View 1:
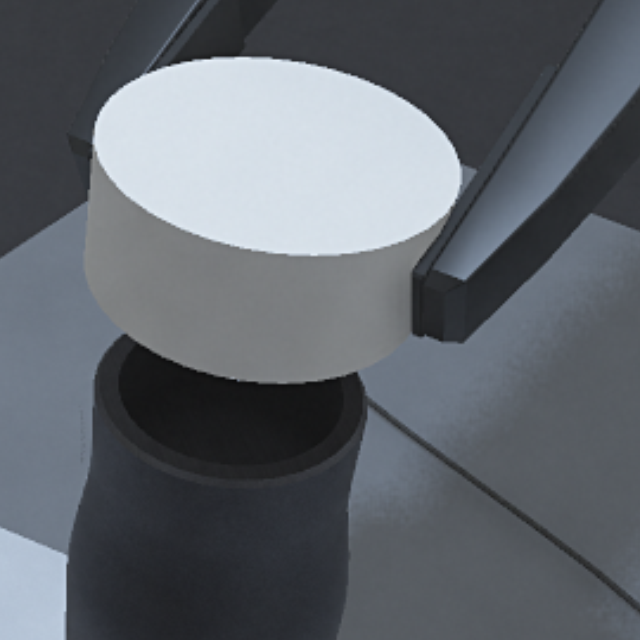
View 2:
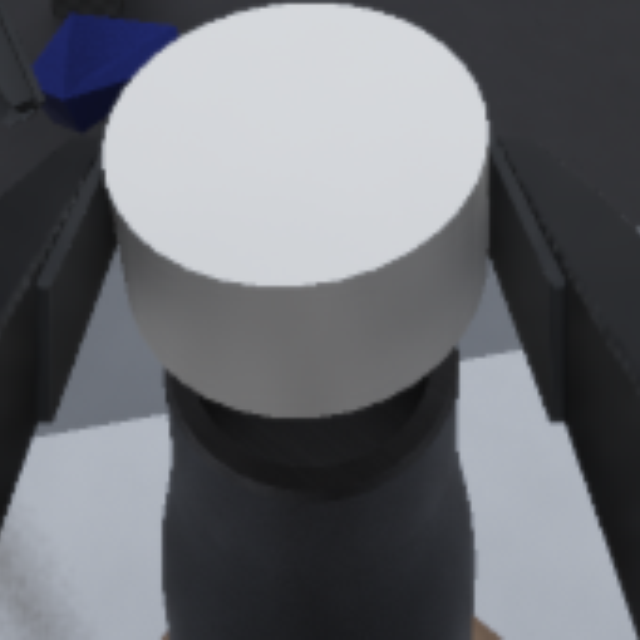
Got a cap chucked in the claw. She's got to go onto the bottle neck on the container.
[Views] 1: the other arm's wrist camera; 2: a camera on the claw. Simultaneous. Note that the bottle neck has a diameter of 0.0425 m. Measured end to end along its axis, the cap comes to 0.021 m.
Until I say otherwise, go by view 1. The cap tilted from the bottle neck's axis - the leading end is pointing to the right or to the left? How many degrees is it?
2° left
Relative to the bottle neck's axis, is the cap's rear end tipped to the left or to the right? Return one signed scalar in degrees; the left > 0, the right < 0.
-2
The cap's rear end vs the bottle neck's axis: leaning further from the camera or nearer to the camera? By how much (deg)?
1° nearer
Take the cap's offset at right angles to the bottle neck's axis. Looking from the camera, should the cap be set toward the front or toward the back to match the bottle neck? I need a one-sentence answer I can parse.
It should be set toward the front.
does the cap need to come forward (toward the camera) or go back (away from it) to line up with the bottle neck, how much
forward, 1 mm
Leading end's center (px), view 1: (251, 271)
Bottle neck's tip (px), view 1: (230, 386)
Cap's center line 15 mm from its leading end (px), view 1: (268, 183)
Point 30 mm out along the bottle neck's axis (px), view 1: (251, 224)
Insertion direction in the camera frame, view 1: [0.00, 0.74, 0.67]
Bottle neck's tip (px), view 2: (310, 343)
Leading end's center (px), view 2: (306, 242)
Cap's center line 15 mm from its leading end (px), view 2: (298, 156)
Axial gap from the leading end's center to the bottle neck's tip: 21 mm
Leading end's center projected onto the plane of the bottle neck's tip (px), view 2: (310, 353)
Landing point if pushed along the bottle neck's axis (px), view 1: (236, 381)
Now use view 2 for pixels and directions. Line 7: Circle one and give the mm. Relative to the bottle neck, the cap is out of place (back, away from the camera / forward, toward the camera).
Forward, toward the camera, 2 mm
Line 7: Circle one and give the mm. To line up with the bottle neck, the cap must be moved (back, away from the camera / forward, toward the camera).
Back, away from the camera, 2 mm
